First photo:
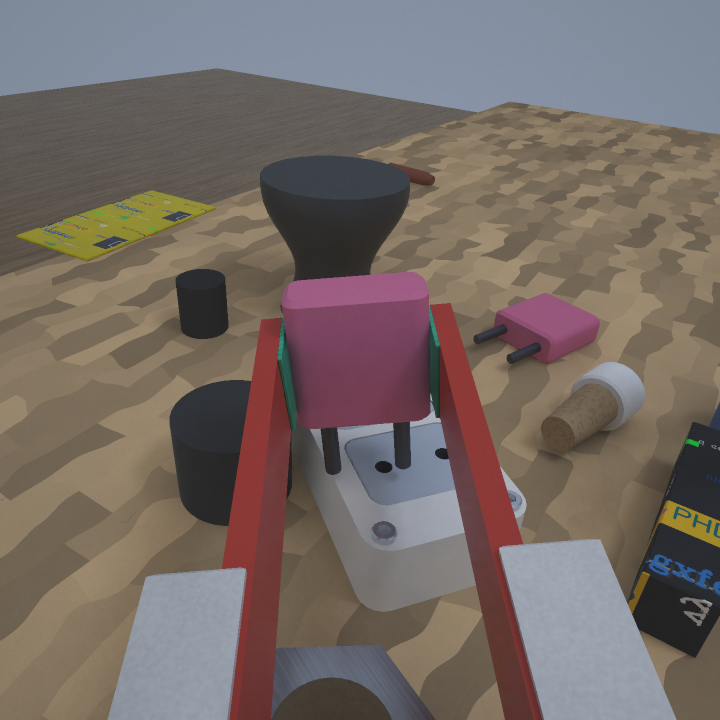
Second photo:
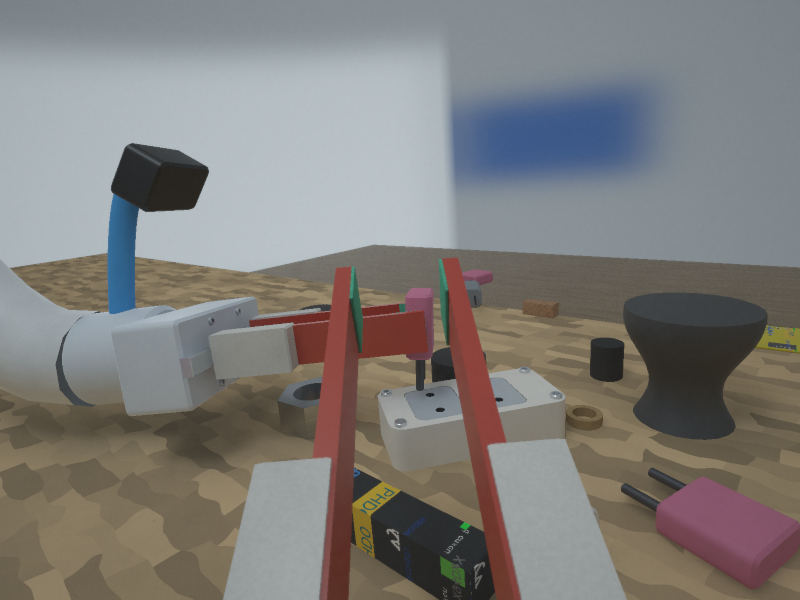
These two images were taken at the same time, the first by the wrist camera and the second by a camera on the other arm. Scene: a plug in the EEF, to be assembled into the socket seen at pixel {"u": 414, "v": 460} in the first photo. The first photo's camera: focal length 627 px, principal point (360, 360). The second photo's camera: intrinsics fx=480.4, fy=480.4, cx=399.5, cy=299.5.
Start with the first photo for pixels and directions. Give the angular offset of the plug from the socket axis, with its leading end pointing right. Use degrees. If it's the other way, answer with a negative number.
+7

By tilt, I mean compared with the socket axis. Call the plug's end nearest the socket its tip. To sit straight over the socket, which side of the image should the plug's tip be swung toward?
Left

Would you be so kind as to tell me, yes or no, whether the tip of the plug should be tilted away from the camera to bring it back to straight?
Yes

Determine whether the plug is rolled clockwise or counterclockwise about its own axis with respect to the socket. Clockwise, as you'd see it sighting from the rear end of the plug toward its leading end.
clockwise

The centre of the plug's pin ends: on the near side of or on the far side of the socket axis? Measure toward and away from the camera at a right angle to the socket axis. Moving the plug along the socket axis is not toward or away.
near side

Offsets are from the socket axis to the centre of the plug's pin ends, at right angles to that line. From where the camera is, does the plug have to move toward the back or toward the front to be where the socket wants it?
back
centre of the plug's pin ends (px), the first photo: (368, 468)
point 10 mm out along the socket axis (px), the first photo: (417, 433)
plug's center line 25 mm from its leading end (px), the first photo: (362, 391)
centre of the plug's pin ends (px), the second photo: (420, 384)
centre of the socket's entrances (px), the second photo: (435, 402)
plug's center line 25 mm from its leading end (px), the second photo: (420, 341)
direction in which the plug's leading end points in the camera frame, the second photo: [0.02, 0.99, 0.14]
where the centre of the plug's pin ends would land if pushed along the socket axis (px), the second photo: (421, 391)
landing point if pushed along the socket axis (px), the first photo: (367, 479)

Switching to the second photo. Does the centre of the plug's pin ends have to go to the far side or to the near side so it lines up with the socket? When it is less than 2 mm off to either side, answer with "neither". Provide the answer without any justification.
near side

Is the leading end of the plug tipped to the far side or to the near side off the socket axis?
near side

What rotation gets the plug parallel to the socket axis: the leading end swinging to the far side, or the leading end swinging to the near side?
far side
